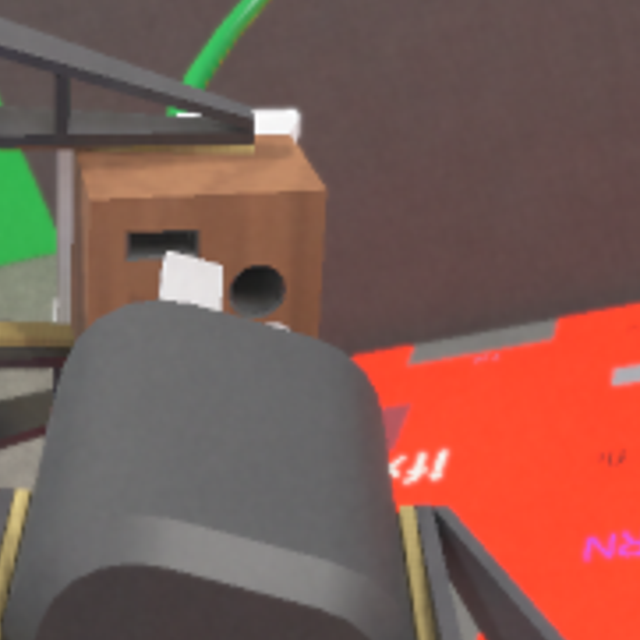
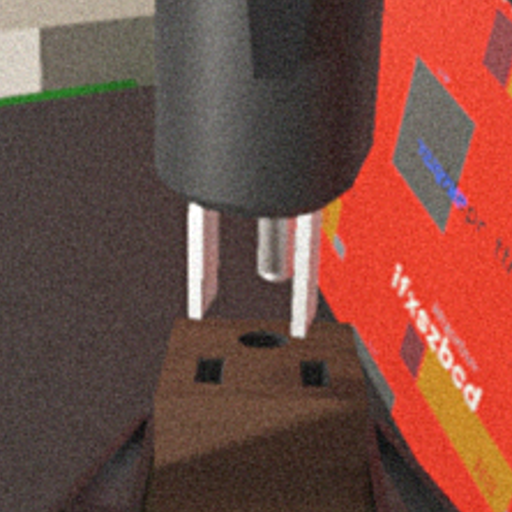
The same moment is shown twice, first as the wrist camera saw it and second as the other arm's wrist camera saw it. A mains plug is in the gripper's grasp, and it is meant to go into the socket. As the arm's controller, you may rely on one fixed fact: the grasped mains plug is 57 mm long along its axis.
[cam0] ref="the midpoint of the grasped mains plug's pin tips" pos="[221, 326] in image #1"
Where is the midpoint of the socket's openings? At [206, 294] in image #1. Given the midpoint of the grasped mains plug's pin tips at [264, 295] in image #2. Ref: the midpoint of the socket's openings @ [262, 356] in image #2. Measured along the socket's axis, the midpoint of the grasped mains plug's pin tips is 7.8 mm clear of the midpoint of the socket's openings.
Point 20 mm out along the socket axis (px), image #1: [241, 381]
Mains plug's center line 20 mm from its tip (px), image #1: [217, 423]
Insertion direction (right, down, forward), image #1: [-0.20, -0.29, 0.94]
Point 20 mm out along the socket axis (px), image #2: [266, 200]
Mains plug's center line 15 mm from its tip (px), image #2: [268, 185]
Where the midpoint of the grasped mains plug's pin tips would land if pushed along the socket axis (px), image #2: [262, 355]
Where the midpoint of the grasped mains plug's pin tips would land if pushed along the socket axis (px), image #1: [208, 294]
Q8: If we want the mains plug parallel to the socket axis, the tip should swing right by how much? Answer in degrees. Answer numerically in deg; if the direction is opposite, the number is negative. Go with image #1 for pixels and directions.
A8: -11
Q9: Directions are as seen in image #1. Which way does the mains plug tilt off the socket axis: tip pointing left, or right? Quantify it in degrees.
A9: 11° right
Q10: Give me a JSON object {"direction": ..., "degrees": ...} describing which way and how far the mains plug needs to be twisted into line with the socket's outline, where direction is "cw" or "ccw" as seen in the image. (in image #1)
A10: {"direction": "ccw", "degrees": 15}
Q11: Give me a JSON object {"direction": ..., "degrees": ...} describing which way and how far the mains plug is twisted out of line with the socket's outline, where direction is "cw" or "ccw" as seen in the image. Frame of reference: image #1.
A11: {"direction": "cw", "degrees": 15}
